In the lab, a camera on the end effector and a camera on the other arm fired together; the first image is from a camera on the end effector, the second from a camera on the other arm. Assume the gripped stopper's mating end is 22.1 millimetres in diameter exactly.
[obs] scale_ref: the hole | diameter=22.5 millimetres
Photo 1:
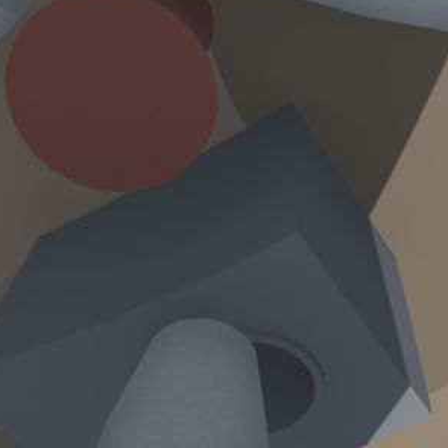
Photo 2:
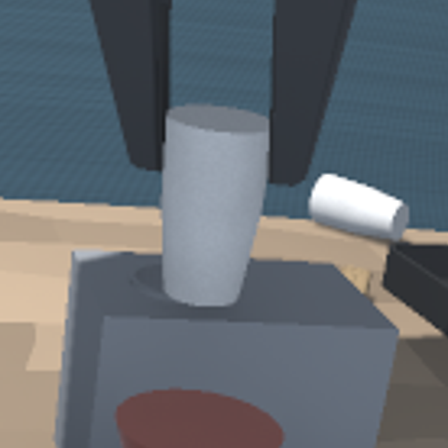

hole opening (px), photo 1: [244, 391]
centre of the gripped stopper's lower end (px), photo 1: [201, 361]
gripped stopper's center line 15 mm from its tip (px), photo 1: [190, 422]
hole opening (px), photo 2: [183, 279]
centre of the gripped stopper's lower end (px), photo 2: [201, 291]
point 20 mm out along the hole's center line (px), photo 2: [193, 197]
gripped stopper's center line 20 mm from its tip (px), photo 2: [211, 208]
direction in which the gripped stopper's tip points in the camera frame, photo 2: [-0.05, 0.89, 0.46]
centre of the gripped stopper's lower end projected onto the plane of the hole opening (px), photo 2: [200, 294]
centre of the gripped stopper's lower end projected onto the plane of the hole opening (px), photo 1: [202, 358]
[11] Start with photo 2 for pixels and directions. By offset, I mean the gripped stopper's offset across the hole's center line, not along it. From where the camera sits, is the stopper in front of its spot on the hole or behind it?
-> in front
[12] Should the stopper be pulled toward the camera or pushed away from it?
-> pushed
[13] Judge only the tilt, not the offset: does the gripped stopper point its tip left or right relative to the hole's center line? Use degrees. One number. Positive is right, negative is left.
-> 1
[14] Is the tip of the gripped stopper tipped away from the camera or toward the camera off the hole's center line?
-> away
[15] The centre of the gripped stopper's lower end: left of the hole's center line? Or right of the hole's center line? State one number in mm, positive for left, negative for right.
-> -4.4
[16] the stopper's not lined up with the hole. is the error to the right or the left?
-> to the right
